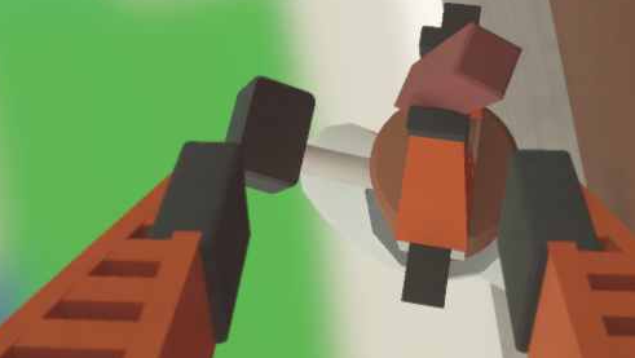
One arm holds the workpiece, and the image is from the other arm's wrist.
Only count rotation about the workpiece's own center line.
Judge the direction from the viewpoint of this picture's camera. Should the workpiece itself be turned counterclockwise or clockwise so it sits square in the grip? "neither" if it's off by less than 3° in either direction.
Counterclockwise
